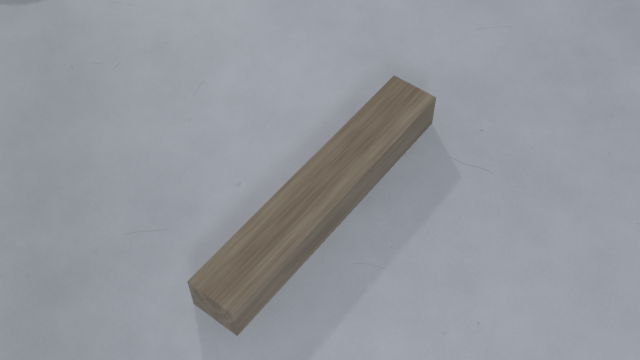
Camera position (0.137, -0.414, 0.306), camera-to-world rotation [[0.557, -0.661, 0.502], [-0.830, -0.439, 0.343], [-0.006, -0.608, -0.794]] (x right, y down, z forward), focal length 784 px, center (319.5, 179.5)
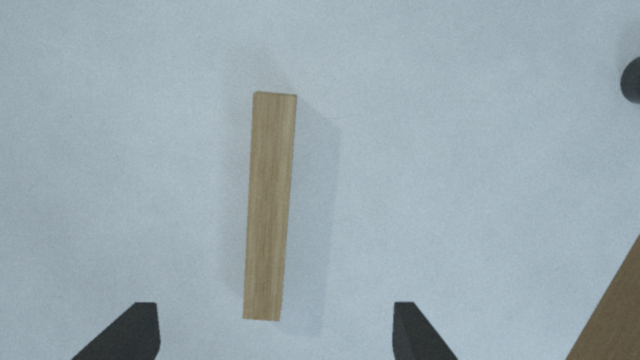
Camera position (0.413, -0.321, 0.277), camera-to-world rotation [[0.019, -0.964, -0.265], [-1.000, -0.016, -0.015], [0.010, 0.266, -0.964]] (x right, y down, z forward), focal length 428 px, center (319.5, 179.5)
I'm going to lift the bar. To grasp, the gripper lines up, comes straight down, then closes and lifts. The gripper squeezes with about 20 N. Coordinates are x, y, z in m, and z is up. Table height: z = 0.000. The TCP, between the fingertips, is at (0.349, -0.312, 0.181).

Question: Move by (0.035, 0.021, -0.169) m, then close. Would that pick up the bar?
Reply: Yes.

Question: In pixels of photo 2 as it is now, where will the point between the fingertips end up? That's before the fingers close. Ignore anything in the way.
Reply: (265, 110)

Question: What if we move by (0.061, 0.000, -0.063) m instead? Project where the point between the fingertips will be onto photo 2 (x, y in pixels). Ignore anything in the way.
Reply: (290, 73)

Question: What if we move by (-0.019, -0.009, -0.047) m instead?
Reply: (310, 293)

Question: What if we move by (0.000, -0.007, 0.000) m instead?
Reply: (302, 323)

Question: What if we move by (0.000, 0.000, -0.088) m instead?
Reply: (293, 209)
